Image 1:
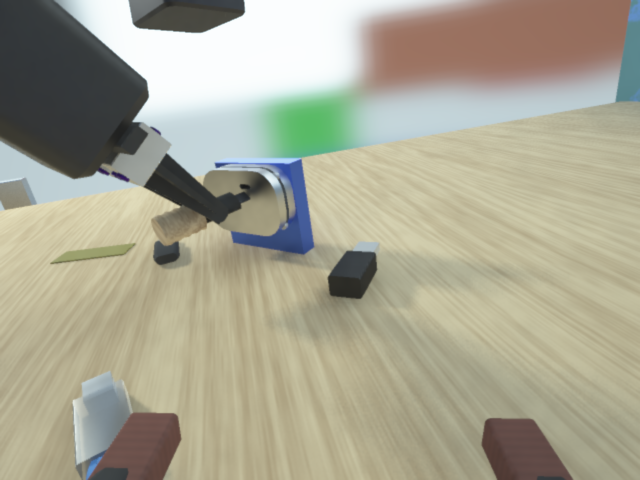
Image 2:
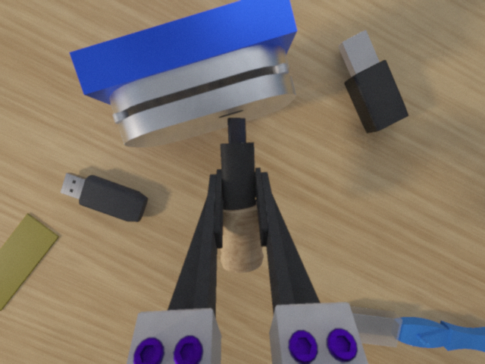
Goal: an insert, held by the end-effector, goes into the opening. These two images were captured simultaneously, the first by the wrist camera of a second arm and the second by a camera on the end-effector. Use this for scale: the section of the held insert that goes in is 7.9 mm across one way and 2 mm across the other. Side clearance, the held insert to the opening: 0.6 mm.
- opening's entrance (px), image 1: [244, 186]
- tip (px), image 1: [247, 195]
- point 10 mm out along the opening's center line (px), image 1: [233, 191]
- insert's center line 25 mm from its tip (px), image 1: [213, 209]
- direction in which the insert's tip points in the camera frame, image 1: [0.72, -0.40, 0.57]
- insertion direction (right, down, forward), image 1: [0.54, -0.39, 0.75]
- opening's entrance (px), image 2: [231, 113]
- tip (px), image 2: [236, 117]
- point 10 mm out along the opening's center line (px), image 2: [238, 140]
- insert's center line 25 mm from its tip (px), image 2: [239, 181]
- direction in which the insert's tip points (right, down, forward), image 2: [-0.04, -0.99, -0.17]
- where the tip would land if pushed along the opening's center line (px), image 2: [235, 115]
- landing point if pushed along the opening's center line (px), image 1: [248, 194]

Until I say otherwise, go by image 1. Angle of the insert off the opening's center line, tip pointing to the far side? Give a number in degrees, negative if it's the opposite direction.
-14

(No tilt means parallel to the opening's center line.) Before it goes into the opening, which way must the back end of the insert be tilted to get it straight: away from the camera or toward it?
The back end must be tilted 14° toward the camera.

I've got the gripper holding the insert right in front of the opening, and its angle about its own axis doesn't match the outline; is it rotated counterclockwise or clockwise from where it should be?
It's rotated 31° clockwise from where it should be.

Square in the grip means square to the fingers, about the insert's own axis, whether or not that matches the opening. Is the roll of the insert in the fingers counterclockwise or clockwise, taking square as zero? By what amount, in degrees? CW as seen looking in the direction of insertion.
31° clockwise
